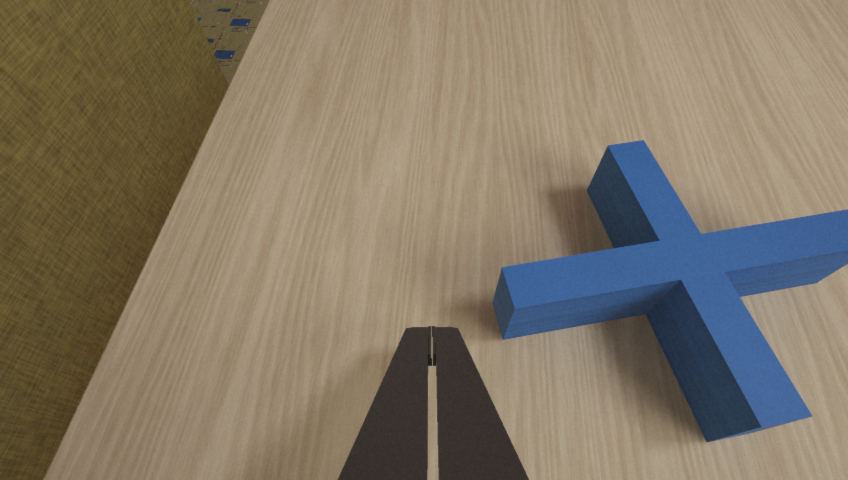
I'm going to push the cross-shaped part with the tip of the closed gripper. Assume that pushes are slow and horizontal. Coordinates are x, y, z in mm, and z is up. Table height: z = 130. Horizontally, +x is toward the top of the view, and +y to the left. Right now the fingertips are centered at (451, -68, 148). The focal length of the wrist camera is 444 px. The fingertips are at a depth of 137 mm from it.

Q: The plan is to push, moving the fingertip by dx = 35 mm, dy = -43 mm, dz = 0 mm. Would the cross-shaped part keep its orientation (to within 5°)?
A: No

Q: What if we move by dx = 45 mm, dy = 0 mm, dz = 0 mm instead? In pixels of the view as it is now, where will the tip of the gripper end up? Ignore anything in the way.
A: (430, 211)

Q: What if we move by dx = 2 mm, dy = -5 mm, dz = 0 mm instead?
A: (447, 326)
